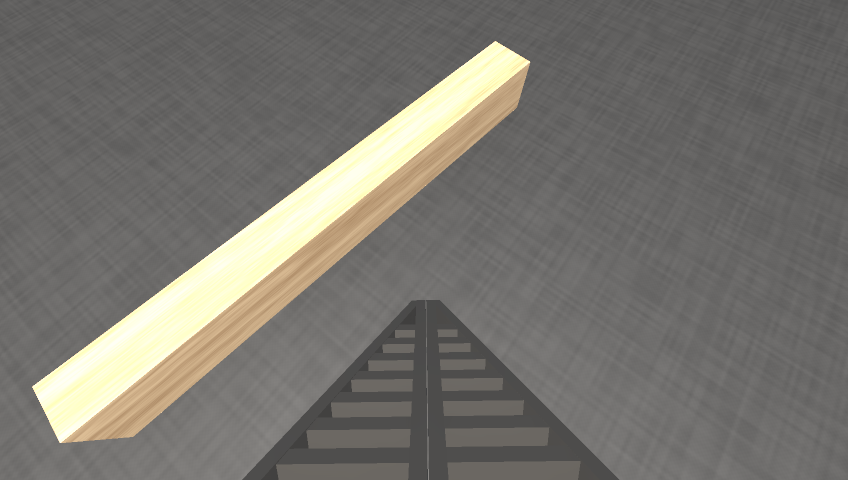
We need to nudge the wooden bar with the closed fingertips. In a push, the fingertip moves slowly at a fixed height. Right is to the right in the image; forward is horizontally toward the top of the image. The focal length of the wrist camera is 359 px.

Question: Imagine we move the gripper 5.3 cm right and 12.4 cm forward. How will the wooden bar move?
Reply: It slides along with almost no turn.

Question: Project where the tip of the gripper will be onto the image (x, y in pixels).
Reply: [534, 58]

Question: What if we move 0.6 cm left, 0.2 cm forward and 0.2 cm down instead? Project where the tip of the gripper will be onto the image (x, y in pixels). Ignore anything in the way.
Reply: [409, 309]
